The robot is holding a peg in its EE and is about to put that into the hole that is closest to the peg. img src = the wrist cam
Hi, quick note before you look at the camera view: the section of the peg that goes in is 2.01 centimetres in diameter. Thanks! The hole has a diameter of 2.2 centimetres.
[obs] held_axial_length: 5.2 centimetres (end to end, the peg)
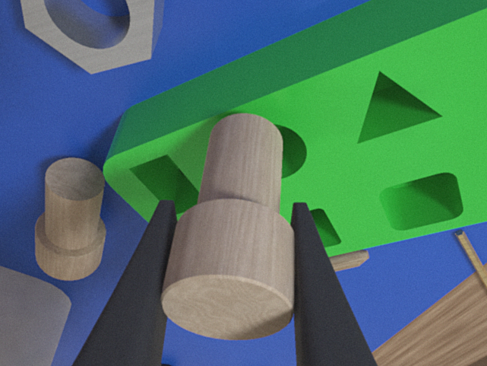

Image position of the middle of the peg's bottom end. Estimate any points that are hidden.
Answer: (246, 143)
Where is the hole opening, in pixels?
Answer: (269, 153)
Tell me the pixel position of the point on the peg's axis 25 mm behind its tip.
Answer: (238, 213)
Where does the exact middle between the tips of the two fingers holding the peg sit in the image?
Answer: (233, 217)
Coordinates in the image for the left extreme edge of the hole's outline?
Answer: (232, 150)
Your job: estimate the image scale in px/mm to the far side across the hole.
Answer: 2.6
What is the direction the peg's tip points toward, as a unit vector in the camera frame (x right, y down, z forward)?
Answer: [0.07, -0.80, 0.59]
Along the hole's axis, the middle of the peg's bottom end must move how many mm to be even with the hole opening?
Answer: 5.7 mm
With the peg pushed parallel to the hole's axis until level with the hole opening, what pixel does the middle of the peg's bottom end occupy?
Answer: (247, 129)
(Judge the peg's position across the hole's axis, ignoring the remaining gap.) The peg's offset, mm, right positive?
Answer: -7.0 mm
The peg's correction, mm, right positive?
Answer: 7.0 mm
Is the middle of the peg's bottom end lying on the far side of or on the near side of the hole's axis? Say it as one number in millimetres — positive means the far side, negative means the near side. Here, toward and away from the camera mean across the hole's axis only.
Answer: -8.1
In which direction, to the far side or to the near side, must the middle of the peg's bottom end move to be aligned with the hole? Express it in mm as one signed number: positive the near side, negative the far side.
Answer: -8.1
